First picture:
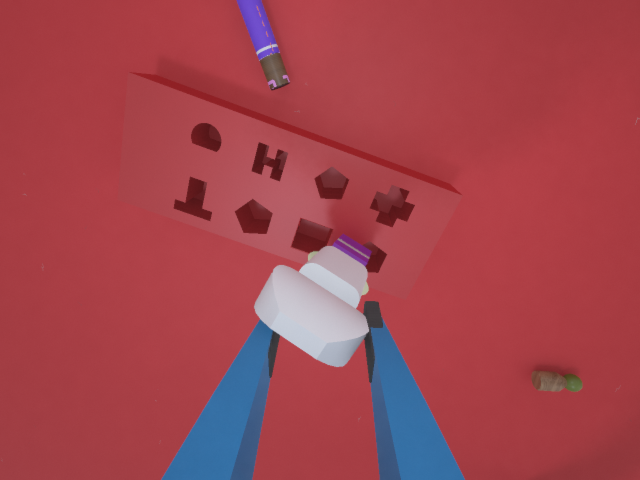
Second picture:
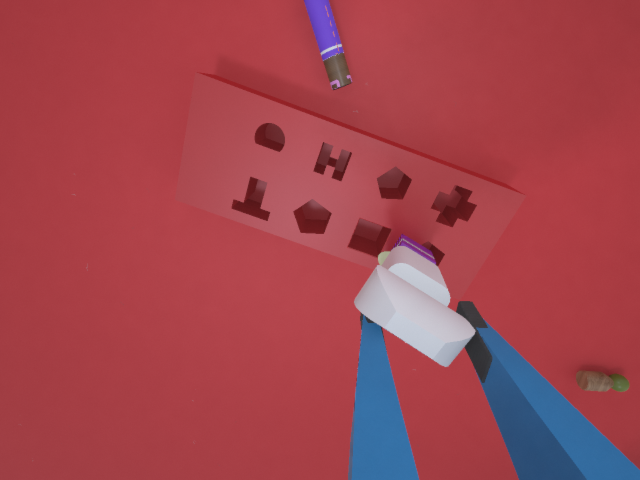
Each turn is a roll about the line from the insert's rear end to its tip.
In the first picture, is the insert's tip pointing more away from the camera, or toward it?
away

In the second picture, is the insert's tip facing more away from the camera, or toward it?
away

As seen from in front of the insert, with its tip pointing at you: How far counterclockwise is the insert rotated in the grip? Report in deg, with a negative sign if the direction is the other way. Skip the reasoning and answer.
+28

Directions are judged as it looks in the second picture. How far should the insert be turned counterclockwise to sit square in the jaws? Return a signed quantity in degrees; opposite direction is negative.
+28
